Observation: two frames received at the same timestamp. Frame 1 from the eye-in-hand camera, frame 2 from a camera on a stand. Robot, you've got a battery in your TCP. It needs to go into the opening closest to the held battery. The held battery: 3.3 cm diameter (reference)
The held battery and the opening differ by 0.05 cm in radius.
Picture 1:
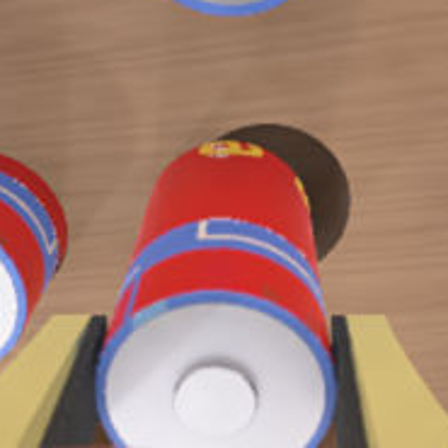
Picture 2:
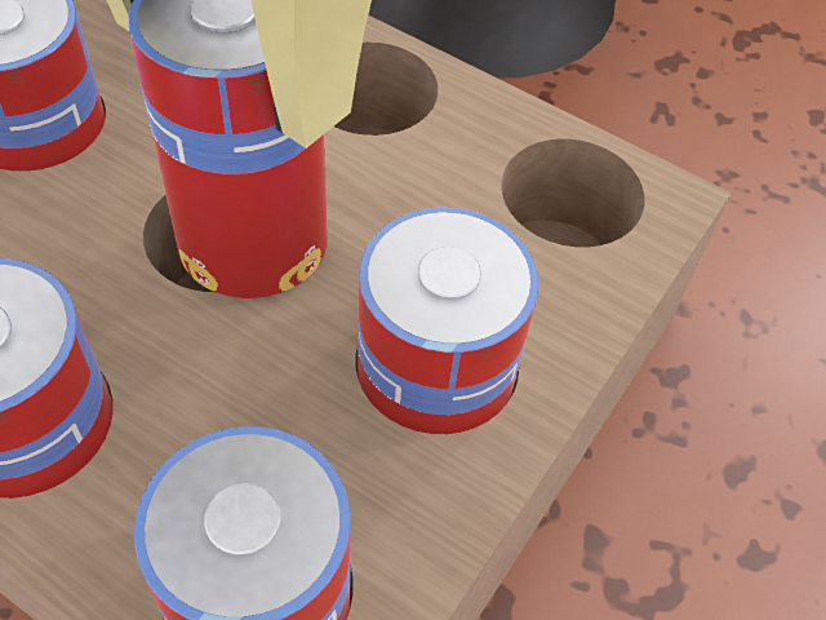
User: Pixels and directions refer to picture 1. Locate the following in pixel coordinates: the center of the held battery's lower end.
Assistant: (228,218)

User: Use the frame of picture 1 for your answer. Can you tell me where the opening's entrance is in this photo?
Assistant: (267,204)

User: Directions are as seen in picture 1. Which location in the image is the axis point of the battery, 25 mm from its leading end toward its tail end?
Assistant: (224,275)

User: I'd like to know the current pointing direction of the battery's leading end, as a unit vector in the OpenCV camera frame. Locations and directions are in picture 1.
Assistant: [-0.02, -0.44, 0.90]

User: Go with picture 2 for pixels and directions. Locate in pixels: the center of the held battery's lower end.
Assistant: (253,240)

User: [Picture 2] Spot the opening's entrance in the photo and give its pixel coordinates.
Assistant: (220,230)

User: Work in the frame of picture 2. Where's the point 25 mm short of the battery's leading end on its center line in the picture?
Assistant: (243,160)

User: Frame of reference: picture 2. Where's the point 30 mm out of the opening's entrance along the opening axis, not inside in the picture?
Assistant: (204,135)

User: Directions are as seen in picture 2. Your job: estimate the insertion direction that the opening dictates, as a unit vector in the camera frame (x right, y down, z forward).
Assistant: [-0.05, 0.57, 0.82]

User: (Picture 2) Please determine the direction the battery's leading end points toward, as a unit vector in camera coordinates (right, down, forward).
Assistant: [-0.04, 0.59, 0.81]

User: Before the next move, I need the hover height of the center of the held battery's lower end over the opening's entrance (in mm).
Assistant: 1 mm

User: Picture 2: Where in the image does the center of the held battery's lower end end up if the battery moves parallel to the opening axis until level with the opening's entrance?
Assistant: (253,242)

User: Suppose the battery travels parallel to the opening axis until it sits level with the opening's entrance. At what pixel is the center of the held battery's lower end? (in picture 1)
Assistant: (228,216)

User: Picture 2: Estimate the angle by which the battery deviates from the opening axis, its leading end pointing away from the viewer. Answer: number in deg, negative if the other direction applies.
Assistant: -1

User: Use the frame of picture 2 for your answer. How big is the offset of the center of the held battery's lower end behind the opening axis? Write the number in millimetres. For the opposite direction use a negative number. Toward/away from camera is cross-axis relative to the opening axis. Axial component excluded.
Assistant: -5

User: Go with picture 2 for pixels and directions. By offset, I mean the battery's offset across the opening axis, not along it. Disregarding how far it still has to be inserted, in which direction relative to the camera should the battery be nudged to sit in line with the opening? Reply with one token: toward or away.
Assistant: away

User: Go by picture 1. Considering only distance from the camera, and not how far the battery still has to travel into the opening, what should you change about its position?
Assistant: Move it closer to the camera

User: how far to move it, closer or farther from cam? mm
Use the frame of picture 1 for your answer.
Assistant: closer, 3 mm

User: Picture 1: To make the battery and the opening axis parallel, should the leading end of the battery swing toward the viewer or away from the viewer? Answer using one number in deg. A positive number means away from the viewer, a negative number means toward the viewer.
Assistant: 1

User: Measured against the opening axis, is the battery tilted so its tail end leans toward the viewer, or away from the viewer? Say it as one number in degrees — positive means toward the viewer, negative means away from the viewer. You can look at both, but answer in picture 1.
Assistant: -1
